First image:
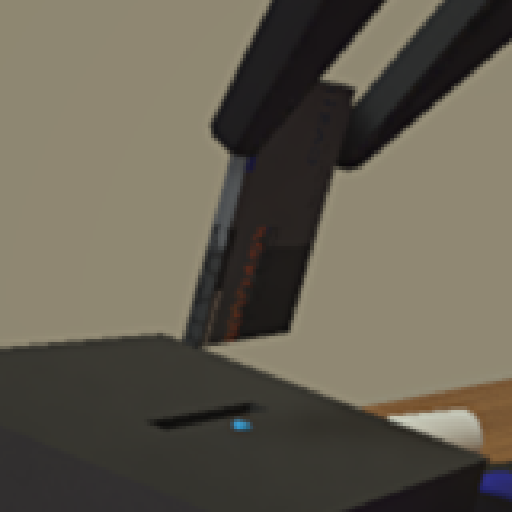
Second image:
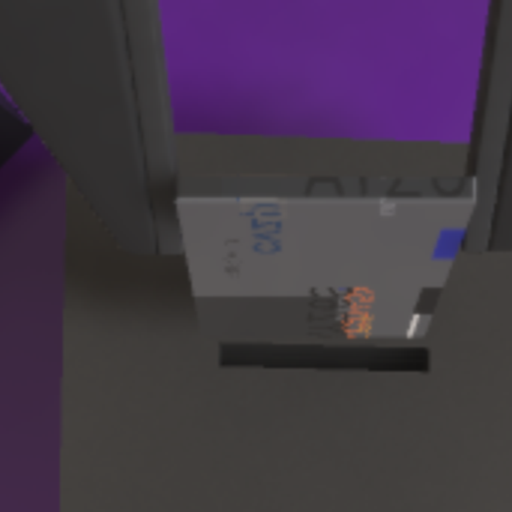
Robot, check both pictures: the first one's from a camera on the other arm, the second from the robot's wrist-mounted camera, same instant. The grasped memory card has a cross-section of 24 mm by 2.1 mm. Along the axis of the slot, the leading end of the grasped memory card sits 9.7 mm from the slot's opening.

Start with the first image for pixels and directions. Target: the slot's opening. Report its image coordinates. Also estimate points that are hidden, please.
(211, 415)
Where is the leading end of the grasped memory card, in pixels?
(238, 338)
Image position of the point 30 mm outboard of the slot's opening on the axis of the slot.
(278, 173)
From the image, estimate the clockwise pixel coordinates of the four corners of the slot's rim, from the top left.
(145, 421), (251, 402), (270, 409), (166, 430)
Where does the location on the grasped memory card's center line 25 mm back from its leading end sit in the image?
(293, 135)
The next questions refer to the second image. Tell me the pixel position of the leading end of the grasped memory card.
(313, 327)
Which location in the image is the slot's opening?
(324, 357)
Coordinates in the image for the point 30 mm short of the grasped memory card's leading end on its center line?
(325, 199)
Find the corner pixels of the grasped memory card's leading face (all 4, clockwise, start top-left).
(201, 318), (423, 318), (423, 337), (201, 337)
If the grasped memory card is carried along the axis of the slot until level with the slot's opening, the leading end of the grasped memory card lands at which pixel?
(311, 356)
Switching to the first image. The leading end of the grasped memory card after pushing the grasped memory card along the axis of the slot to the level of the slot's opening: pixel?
(217, 414)
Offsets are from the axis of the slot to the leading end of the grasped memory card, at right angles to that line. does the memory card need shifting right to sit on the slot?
no
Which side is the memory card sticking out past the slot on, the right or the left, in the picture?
right
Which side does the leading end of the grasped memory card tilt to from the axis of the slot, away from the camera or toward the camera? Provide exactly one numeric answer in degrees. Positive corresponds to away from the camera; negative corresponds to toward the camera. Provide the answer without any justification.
+1
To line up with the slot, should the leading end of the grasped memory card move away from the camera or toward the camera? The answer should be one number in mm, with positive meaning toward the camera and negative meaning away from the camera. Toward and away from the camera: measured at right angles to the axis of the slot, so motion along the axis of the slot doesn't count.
+1.3
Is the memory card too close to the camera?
No.
